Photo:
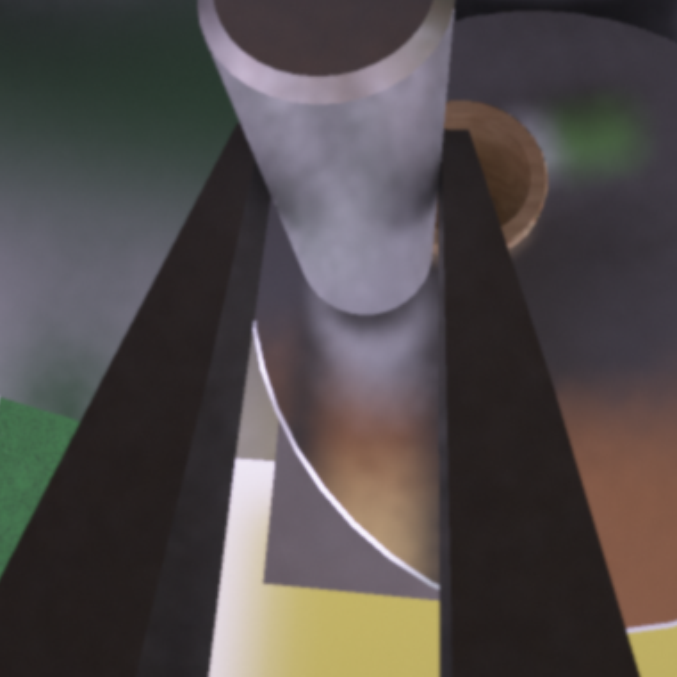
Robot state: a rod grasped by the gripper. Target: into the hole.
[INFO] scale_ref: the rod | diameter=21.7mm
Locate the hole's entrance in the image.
(464, 172)
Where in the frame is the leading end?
(365, 249)
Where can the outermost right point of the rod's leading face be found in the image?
(422, 253)
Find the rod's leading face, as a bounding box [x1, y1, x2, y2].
[309, 196, 422, 306]
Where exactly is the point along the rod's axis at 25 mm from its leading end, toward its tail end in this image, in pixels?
(357, 197)
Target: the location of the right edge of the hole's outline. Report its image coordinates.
(530, 175)
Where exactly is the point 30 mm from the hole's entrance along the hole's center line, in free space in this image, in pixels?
(477, 91)
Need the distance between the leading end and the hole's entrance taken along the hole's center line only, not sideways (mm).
2.8
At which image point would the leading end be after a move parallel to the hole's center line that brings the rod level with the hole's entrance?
(366, 254)
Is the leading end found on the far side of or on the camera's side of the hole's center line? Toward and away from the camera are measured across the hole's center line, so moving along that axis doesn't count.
camera's side
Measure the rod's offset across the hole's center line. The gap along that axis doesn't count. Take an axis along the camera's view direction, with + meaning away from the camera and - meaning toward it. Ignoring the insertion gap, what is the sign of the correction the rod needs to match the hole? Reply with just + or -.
+
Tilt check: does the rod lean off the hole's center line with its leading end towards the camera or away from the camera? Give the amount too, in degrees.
1° away
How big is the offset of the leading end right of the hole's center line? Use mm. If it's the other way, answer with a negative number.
-16.0
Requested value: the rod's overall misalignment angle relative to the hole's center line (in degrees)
1
